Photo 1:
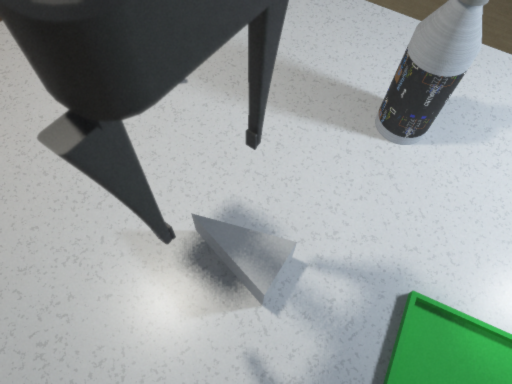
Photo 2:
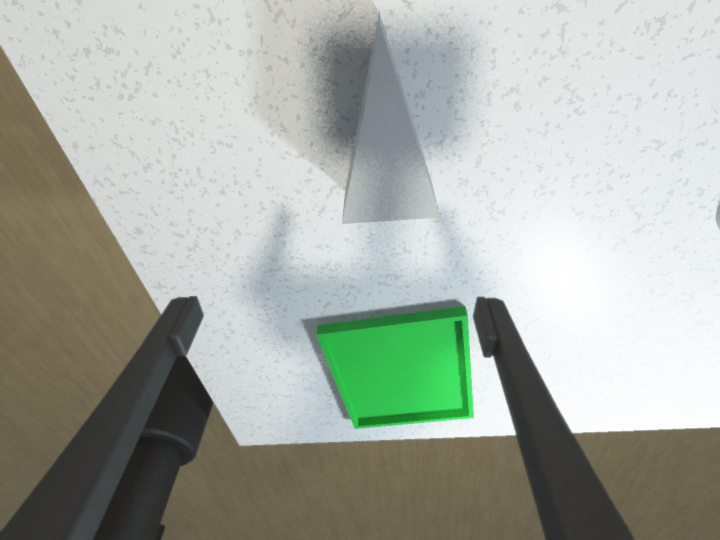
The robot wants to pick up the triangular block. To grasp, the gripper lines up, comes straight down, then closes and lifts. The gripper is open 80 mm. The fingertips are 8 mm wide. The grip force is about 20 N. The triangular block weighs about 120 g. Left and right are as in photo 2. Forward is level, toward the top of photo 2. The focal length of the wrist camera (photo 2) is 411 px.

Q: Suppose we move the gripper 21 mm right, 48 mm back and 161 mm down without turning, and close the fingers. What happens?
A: It's held firmly, and lifts cleanly.

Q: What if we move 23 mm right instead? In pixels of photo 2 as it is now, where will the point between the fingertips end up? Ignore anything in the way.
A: (416, 306)

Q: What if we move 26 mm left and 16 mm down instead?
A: (258, 270)
